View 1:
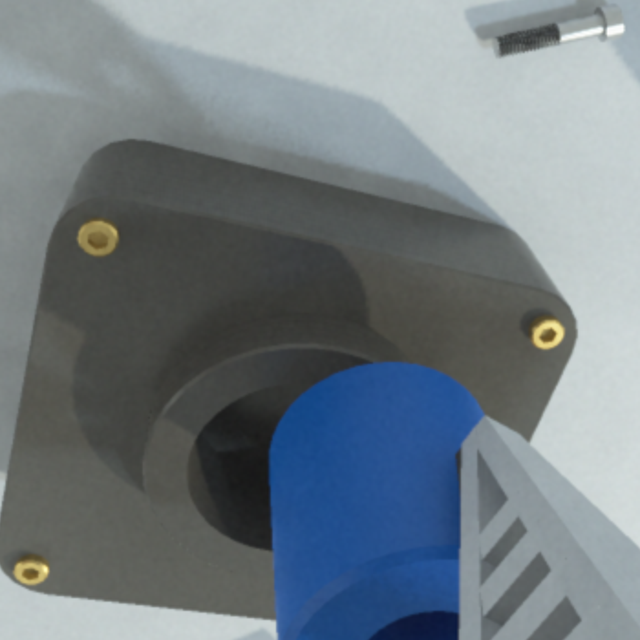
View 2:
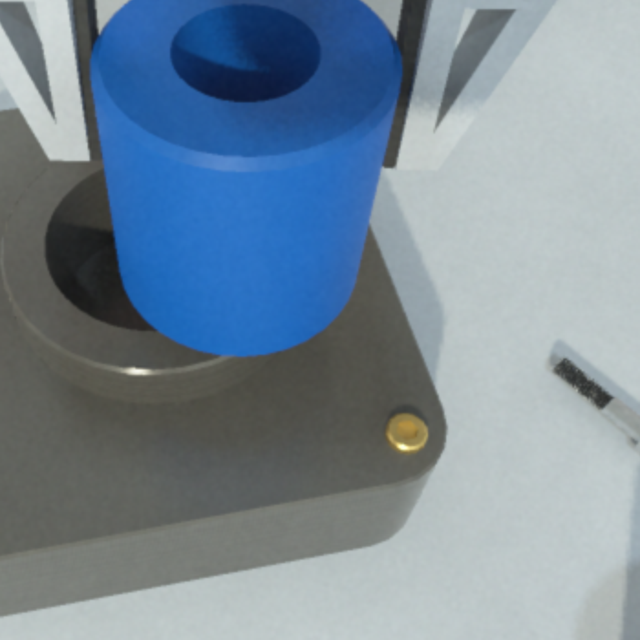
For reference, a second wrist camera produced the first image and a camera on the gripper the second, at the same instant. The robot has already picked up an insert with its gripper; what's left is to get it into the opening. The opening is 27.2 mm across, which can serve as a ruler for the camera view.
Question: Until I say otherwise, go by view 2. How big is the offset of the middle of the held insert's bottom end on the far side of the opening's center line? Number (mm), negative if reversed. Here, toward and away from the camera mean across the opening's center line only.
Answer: -6.6
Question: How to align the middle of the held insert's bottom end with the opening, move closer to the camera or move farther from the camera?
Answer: farther
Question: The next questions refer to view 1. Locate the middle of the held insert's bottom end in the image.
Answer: (380, 454)
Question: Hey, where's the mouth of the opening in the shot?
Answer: (295, 472)
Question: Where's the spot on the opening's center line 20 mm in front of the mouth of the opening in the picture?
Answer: (306, 601)
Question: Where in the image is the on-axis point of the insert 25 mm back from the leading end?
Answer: (419, 631)
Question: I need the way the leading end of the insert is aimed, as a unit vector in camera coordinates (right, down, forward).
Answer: [-0.12, -0.43, 0.89]
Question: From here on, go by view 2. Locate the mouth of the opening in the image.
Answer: (156, 236)
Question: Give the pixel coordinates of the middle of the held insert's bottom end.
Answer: (238, 254)
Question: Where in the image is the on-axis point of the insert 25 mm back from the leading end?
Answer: (244, 79)
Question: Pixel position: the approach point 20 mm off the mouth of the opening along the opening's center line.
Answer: (145, 112)
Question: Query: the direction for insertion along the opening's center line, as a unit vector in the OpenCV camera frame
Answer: [0.02, 0.58, 0.82]
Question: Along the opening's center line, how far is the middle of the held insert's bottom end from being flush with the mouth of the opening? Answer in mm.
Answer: 4.5 mm
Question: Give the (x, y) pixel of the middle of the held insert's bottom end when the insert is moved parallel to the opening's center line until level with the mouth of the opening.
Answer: (237, 278)
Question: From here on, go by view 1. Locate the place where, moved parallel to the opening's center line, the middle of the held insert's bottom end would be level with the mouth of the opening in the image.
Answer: (375, 431)
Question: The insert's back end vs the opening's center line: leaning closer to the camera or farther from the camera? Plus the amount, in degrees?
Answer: 0°
